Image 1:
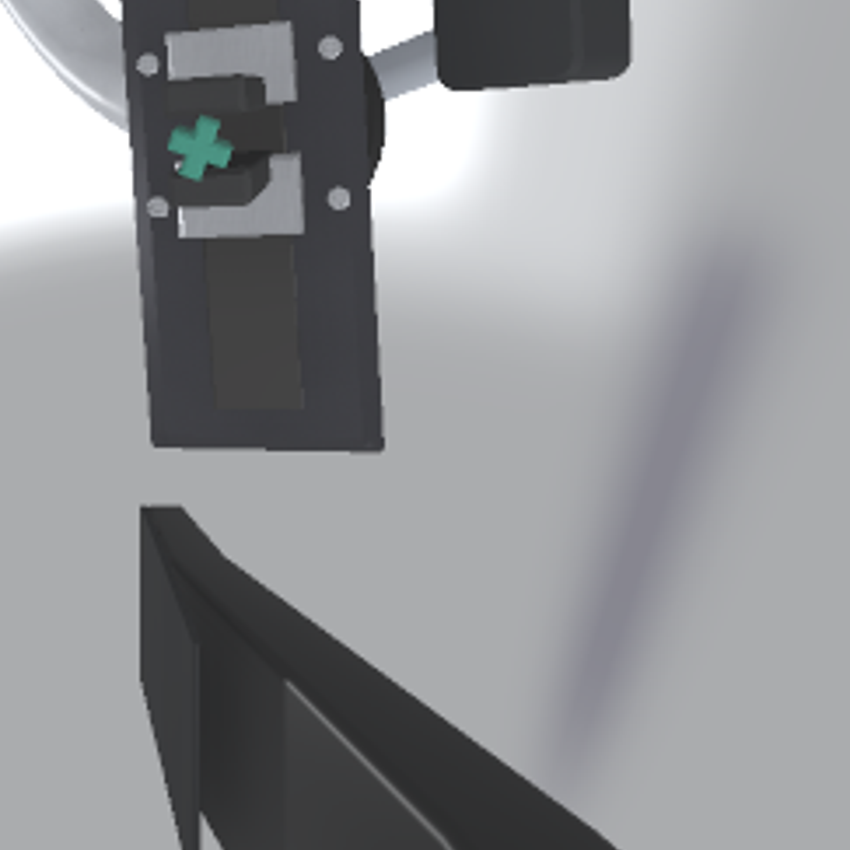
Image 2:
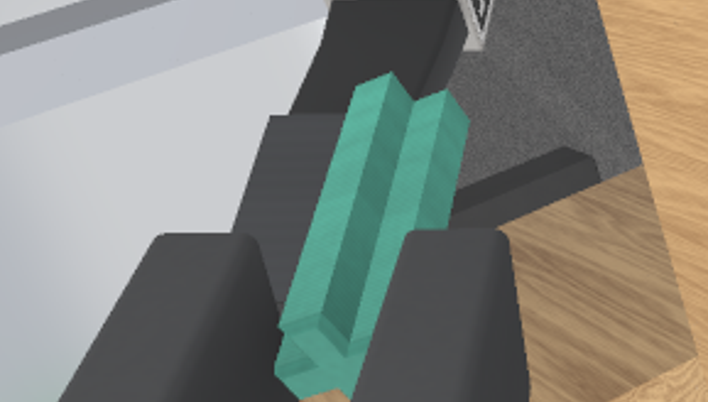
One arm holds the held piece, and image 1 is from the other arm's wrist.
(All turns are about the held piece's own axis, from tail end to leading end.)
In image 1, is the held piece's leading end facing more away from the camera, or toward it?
Toward
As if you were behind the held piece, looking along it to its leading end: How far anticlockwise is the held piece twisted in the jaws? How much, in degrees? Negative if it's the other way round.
22.8
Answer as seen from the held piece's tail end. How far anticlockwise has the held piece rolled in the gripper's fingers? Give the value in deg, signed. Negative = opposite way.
22.8
